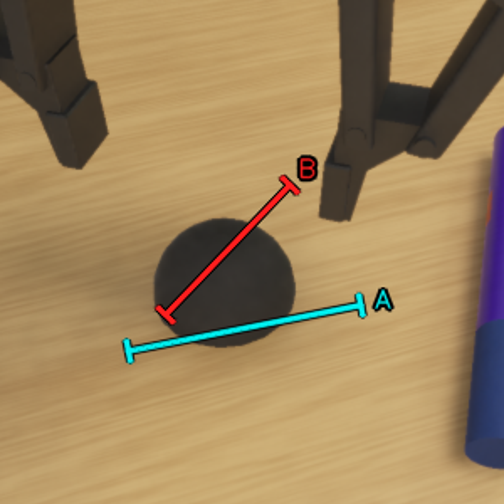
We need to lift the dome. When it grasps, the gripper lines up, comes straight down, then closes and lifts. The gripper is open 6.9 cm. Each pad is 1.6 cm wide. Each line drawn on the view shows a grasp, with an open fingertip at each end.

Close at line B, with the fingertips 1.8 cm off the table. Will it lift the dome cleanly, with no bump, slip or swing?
No
